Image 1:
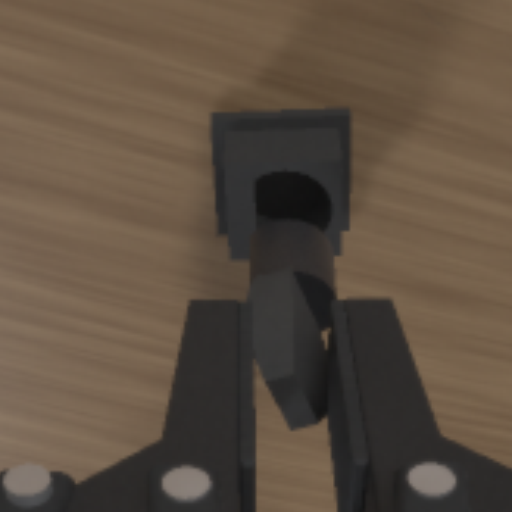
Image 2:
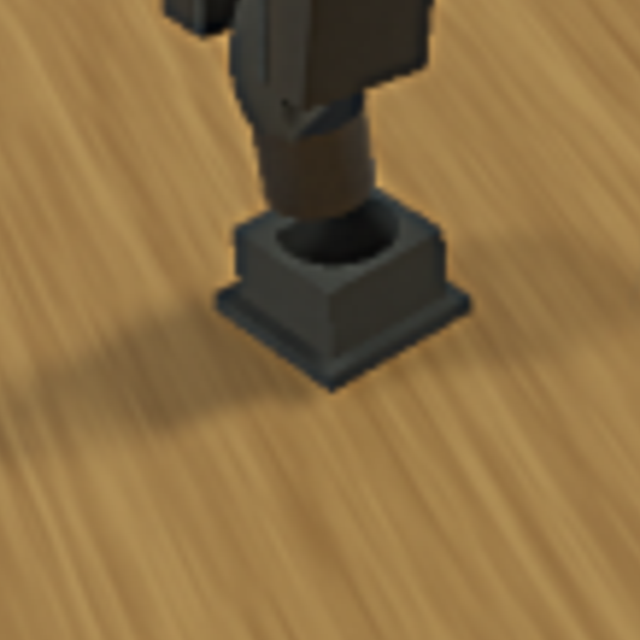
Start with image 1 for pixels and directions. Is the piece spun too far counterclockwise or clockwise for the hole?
Counterclockwise
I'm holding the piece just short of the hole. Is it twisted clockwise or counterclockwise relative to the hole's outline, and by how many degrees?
Counterclockwise, 18 degrees.
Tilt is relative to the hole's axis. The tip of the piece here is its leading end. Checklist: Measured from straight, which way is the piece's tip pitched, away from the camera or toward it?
The tip is pitched 4° toward the camera.
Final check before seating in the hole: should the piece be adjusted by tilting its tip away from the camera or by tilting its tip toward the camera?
It should be adjusted by tilting its tip 4° away from the camera.
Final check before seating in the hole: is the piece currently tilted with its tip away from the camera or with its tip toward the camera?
It is tilted with its tip 4° toward the camera.
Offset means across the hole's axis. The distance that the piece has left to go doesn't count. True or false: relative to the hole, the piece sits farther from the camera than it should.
True
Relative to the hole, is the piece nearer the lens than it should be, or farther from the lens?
Farther
